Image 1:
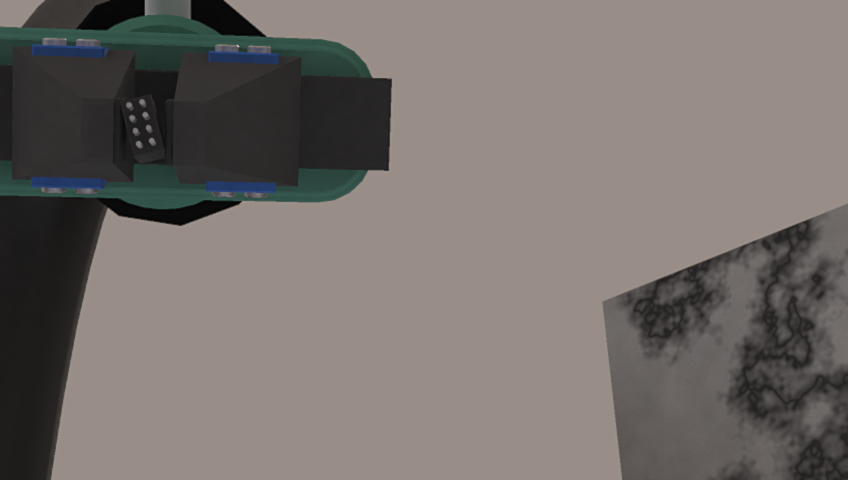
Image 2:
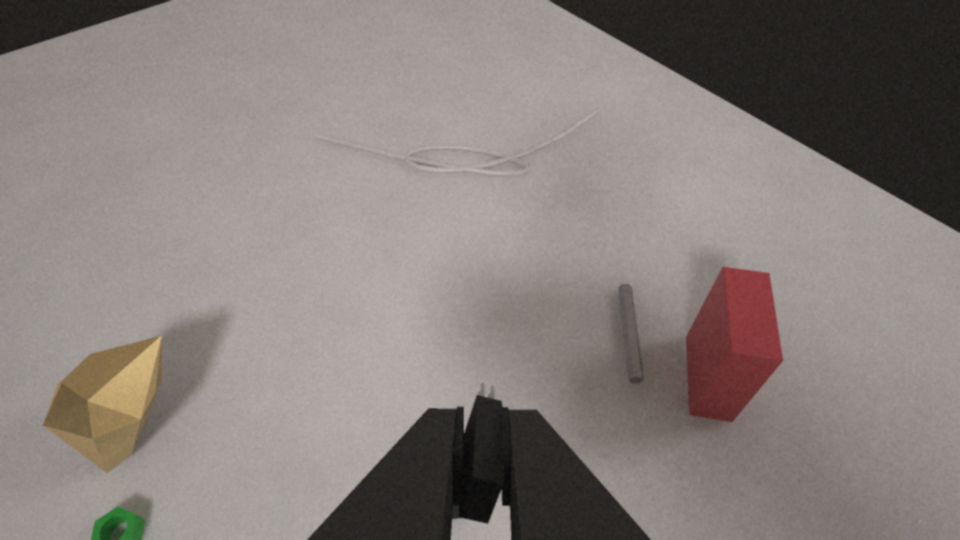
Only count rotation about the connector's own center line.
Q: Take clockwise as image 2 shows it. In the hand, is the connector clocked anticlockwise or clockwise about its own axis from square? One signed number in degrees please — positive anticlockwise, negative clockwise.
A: -15
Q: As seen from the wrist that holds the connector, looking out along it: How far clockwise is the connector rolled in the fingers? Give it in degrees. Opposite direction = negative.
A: 15
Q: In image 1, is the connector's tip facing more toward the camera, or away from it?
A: toward
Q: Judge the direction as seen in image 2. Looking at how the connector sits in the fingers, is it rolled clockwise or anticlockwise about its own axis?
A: clockwise
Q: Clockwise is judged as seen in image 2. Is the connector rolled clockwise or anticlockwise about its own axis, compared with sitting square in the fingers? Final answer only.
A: clockwise
